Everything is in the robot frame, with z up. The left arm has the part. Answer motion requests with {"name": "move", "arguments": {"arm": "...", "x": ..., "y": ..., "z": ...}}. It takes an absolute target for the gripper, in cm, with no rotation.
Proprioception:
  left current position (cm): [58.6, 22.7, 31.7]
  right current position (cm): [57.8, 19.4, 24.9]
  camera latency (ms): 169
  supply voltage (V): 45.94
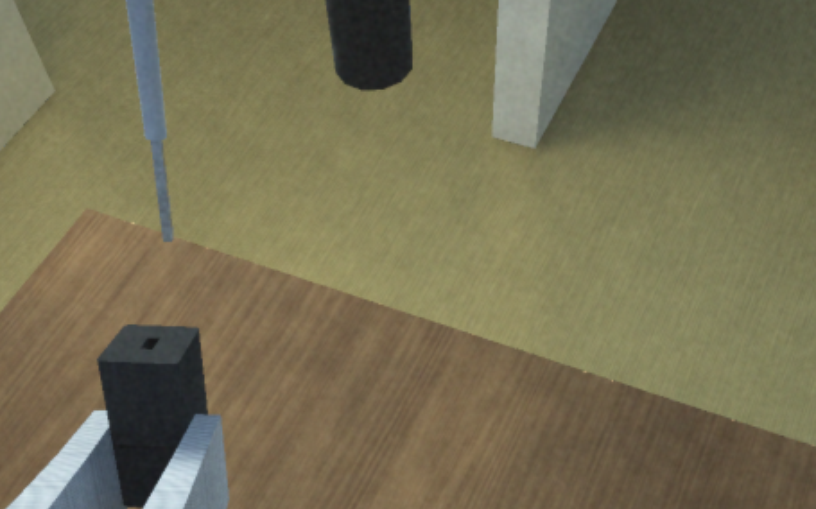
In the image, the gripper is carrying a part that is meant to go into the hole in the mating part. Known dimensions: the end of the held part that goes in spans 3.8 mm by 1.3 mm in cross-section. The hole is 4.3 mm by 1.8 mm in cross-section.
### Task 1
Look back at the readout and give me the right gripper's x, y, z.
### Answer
[57.8, 19.4, 24.9]
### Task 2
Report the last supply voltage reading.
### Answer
45.94 V
